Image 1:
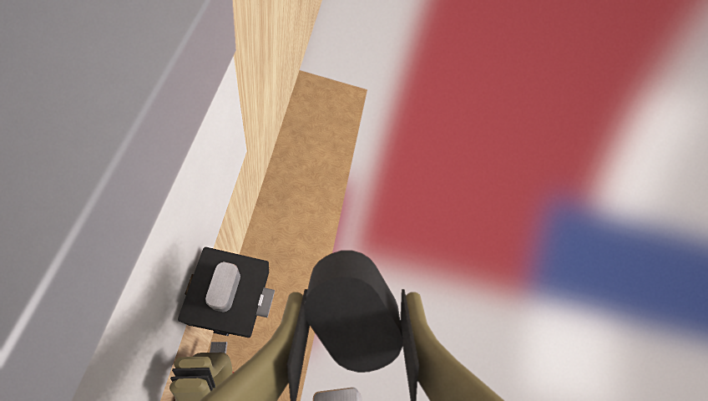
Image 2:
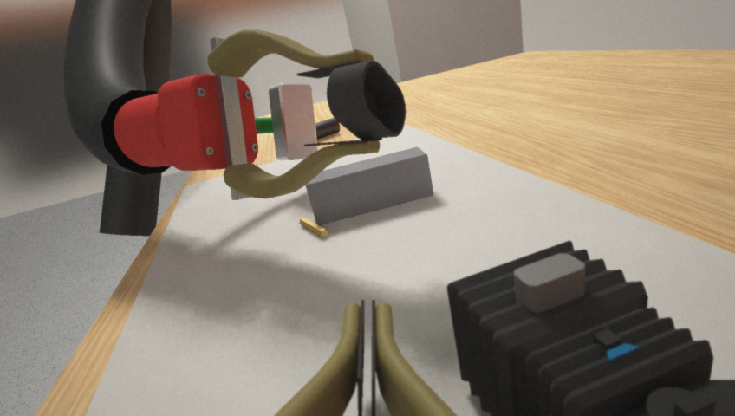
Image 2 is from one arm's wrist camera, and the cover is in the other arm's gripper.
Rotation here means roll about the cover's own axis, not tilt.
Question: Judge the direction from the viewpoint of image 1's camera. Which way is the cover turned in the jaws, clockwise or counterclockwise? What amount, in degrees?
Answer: 28 deg counterclockwise
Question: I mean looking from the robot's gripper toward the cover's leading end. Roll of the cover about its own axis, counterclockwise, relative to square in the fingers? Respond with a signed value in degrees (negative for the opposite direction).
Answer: 28
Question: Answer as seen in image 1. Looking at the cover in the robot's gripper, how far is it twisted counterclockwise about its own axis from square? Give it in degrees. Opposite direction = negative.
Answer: 28
